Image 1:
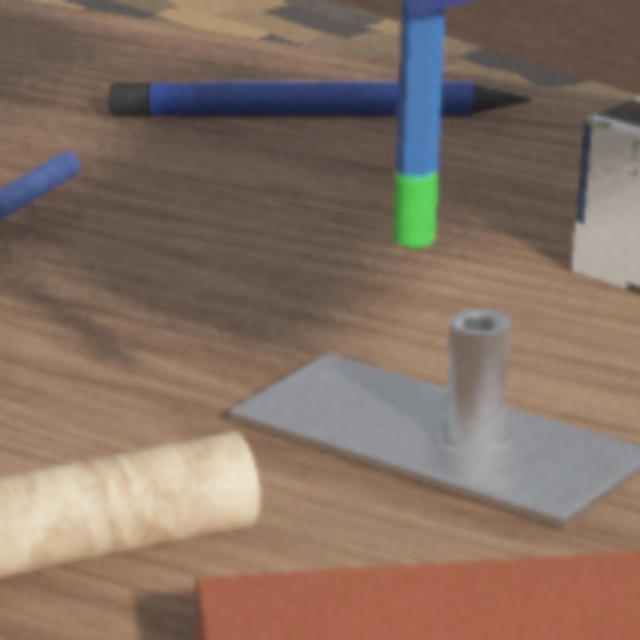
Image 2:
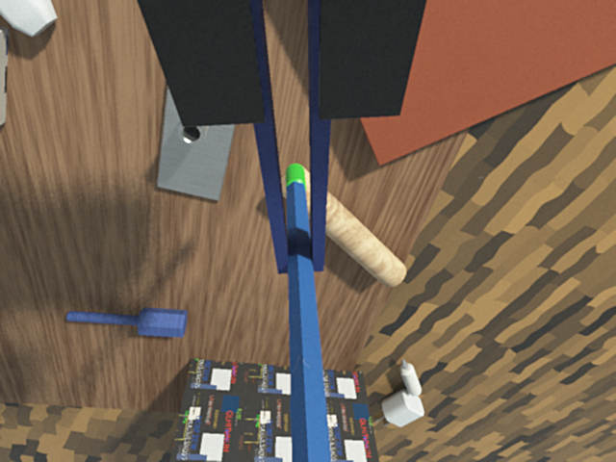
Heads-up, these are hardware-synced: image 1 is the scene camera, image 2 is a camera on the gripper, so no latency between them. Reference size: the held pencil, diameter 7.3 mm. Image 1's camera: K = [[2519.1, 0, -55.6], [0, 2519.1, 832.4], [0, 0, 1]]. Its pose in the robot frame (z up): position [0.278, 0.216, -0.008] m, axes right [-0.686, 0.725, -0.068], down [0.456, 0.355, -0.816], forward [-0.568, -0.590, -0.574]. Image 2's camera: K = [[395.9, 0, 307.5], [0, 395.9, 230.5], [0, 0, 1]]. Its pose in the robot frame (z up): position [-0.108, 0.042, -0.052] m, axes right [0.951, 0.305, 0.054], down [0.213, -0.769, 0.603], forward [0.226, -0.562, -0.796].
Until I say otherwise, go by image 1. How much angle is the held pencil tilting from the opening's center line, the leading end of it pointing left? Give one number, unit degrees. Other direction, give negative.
0

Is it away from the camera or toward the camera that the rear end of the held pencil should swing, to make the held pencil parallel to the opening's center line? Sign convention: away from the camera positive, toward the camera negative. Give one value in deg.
0

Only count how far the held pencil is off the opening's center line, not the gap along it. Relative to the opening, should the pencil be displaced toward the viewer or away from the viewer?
Away from the viewer

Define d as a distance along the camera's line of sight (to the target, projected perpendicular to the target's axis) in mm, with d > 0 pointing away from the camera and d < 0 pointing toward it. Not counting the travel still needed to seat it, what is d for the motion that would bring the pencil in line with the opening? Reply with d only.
42.7

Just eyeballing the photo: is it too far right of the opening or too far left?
It's too far left.
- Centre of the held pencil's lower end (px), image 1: (413, 243)
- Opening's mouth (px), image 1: (480, 321)
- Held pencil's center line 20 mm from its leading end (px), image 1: (417, 134)
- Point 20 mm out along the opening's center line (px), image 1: (485, 225)
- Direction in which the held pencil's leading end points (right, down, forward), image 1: [0.07, 0.82, 0.57]
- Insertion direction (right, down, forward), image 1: [0.07, 0.82, 0.57]
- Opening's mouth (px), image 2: (191, 133)
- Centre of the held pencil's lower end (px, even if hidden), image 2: (295, 171)
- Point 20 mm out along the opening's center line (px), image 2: (182, 154)
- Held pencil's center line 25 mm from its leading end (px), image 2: (297, 207)
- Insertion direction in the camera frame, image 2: [-0.05, -0.60, 0.80]
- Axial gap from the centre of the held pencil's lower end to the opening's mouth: 33.9 mm
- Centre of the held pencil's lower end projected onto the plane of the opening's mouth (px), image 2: (292, 134)
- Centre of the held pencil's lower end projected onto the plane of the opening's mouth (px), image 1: (405, 415)

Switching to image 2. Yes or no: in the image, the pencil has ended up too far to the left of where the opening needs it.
No
